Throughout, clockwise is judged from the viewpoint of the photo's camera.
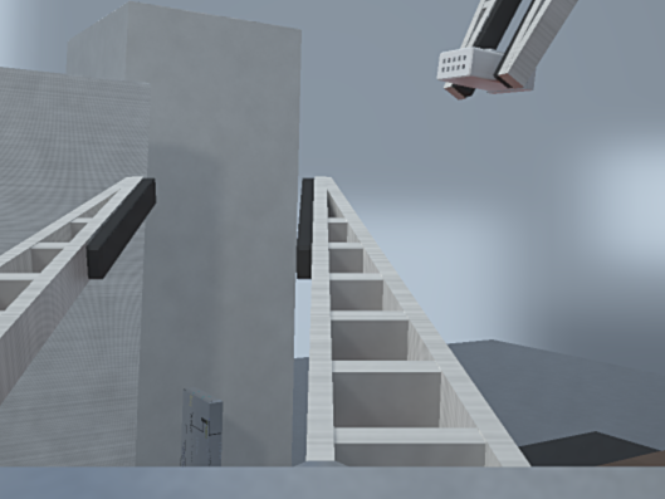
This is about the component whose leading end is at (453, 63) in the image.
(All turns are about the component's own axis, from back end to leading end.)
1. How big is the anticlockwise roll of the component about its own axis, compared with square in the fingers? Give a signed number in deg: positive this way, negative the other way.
-4
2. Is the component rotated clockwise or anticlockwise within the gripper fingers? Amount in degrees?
Clockwise, 4°
